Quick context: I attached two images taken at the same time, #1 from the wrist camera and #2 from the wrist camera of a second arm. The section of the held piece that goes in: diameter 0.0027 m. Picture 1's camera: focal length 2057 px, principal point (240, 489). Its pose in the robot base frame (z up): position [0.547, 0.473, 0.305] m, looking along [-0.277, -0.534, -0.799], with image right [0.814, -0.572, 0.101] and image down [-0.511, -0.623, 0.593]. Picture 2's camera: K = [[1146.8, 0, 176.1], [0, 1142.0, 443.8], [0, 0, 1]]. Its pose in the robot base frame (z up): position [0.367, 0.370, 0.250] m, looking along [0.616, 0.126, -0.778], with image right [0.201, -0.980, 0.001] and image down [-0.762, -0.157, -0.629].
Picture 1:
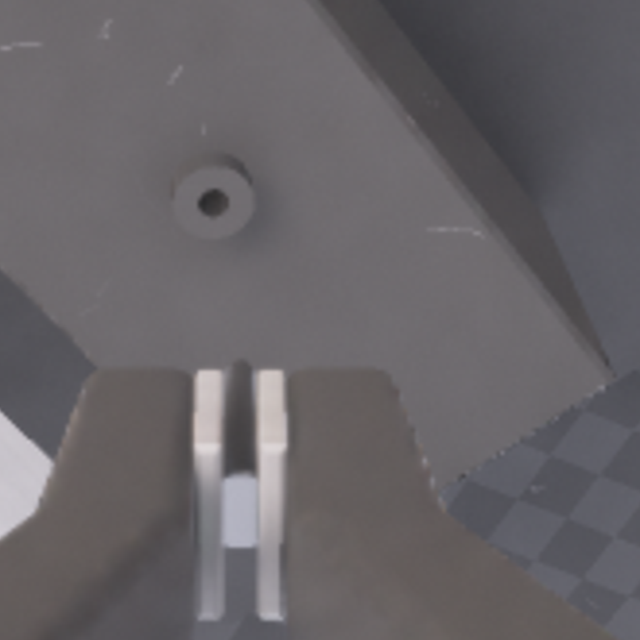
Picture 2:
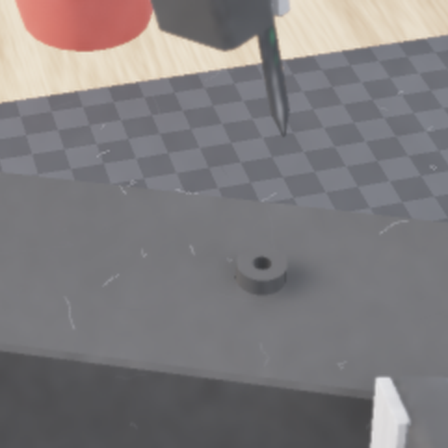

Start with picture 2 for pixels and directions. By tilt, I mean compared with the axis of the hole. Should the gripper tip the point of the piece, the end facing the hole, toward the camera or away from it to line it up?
Away from it
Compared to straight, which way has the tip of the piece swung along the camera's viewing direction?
Toward the camera
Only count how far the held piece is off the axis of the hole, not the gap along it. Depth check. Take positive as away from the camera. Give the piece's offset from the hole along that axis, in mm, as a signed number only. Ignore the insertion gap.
-1.4
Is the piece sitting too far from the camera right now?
No
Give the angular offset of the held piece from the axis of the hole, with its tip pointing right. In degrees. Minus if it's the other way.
+13
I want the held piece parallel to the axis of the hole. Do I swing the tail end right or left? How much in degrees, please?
Right, 13°
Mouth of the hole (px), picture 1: (213, 203)
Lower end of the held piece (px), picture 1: (240, 360)
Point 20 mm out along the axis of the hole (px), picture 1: (233, 309)
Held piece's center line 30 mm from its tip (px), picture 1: (240, 503)
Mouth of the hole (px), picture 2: (262, 263)
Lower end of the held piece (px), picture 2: (284, 136)
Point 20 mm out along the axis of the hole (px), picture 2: (270, 159)
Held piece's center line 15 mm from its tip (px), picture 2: (267, 37)
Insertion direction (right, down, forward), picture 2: [0.00, 0.63, 0.78]
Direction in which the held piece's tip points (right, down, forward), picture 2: [0.21, 0.68, 0.71]
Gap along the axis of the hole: 25.0 mm
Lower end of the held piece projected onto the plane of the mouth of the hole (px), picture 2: (272, 269)
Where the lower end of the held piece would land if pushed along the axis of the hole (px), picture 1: (214, 222)
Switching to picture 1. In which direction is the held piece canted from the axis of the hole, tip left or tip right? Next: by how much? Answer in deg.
Right, 4°
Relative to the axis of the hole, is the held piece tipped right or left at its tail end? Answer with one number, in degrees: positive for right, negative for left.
-4
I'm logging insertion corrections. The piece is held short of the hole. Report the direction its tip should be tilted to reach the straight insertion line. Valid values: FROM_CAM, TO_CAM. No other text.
TO_CAM
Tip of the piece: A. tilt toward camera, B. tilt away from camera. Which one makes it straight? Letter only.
A
